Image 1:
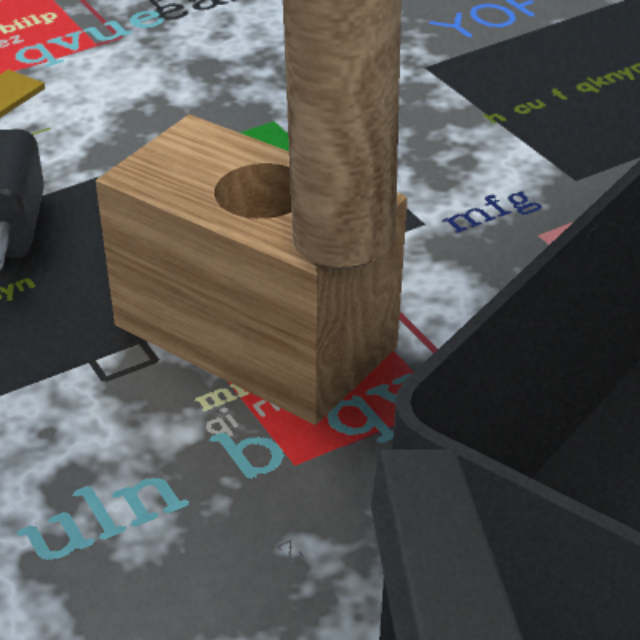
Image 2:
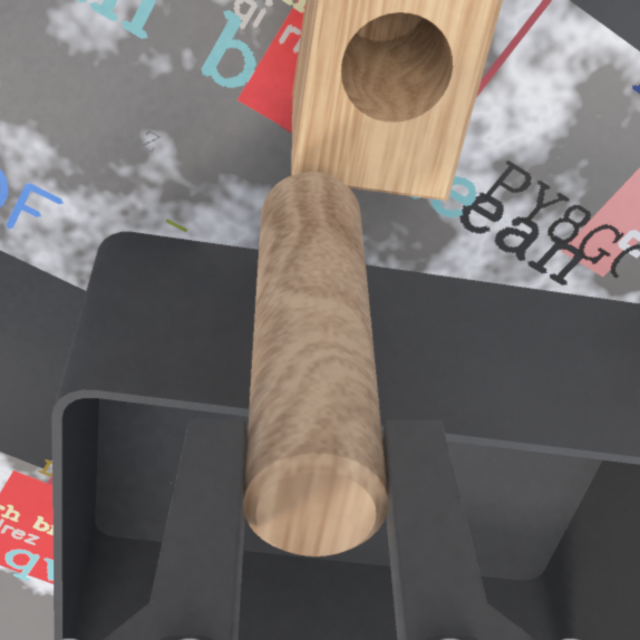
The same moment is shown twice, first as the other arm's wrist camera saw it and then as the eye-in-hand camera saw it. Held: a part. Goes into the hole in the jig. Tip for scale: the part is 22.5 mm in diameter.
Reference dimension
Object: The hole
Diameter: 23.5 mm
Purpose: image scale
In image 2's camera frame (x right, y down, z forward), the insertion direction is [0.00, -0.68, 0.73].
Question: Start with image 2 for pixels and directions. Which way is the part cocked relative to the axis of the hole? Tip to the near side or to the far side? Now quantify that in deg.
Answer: far side, 2°
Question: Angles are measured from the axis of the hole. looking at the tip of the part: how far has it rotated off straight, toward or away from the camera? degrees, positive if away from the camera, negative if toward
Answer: +2°
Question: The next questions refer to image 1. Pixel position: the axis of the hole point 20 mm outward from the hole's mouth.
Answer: (260,117)
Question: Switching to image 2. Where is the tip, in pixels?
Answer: (310,213)
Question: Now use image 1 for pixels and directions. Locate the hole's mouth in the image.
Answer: (262,190)
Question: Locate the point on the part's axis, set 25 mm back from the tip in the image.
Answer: (343,144)
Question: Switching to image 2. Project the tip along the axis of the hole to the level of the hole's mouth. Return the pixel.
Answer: (310,200)
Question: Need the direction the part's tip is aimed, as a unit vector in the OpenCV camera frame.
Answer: [0.00, -0.66, 0.75]
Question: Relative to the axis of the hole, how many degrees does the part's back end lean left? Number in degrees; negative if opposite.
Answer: 0
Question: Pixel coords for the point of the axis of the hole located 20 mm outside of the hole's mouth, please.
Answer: (404,111)
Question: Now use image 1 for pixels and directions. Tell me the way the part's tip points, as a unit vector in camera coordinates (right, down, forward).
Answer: [0.11, 0.71, 0.70]
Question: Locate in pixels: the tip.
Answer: (344,243)
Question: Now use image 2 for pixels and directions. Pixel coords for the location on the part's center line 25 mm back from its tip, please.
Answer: (311,272)
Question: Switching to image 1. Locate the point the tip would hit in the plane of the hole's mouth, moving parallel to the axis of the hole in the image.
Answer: (343,265)
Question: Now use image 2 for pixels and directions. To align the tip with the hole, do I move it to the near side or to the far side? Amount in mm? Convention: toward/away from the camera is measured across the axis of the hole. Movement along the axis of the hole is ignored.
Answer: near side, 28.7 mm
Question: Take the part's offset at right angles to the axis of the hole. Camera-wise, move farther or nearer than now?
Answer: Nearer
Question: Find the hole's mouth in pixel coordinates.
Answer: (396,69)
